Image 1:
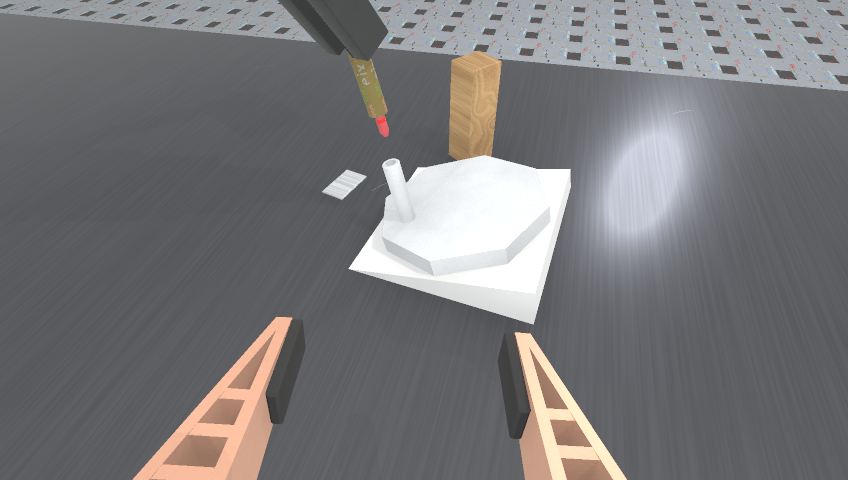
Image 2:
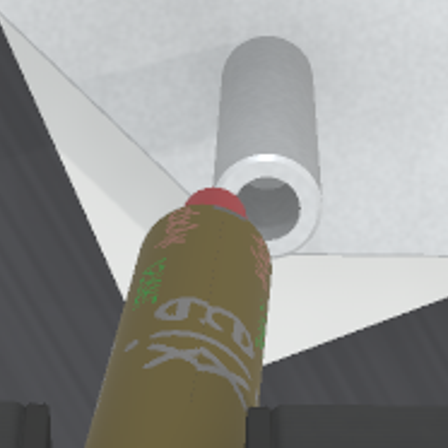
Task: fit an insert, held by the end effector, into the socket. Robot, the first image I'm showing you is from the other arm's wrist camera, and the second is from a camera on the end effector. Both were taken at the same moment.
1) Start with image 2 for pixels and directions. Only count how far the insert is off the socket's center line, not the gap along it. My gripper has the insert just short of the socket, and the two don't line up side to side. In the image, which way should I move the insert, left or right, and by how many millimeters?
Right, 4 mm

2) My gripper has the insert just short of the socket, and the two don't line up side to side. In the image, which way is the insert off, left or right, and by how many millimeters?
Left, 4 mm

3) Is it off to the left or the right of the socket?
left

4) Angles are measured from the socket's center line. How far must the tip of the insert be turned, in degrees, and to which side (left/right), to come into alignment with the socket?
2 degrees, left

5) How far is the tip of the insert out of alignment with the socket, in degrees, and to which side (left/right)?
2 degrees, right

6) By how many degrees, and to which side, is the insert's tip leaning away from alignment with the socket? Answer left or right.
2 degrees, right

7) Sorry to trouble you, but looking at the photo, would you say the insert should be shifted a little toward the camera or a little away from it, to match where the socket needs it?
away
